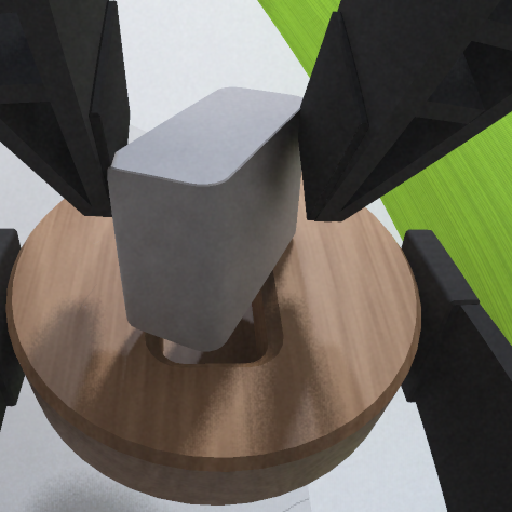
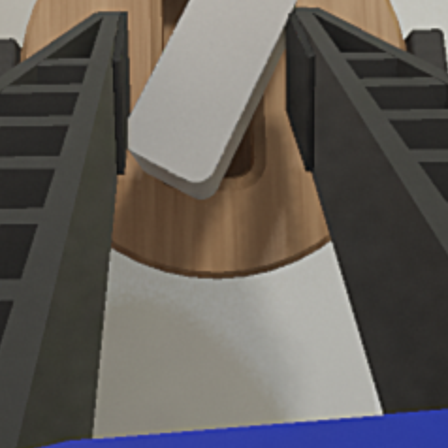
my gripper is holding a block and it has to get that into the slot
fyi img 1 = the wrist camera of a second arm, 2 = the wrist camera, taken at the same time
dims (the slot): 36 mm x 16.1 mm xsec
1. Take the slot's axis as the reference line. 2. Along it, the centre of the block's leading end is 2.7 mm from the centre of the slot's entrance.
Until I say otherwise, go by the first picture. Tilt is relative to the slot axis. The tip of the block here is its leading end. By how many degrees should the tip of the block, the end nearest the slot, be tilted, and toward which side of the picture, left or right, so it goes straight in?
3° to the left
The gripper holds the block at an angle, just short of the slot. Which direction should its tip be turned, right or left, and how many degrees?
Left, 3 degrees
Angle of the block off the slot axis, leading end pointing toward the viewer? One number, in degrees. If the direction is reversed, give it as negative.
9
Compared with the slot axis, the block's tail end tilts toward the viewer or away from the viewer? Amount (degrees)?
Away, 9 degrees
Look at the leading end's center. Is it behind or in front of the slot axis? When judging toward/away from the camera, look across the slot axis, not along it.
In front
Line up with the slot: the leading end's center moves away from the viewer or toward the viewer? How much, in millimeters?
Away, 3.5 mm
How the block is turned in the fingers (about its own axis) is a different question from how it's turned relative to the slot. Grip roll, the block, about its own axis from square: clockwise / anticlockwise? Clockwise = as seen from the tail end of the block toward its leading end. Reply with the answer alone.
Clockwise
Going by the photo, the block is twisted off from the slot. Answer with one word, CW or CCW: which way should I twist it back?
CCW
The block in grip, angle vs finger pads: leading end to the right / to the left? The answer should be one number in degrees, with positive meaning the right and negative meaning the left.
3
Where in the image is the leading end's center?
(221, 268)
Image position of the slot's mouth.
(211, 264)
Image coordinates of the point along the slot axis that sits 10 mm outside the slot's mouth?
(213, 217)
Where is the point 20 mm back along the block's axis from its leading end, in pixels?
(221, 148)
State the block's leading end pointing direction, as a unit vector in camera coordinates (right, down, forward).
[0.03, 0.80, 0.60]
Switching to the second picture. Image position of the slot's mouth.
(206, 75)
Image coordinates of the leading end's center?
(215, 94)
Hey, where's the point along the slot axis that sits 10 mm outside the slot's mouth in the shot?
(207, 71)
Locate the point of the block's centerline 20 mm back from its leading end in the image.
(212, 68)
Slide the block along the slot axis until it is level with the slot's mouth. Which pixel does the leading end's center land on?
(214, 95)
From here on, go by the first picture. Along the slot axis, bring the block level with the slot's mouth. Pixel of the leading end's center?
(220, 280)
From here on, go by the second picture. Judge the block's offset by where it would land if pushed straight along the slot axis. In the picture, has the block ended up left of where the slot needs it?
No
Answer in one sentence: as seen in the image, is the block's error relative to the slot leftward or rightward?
Its error is rightward.
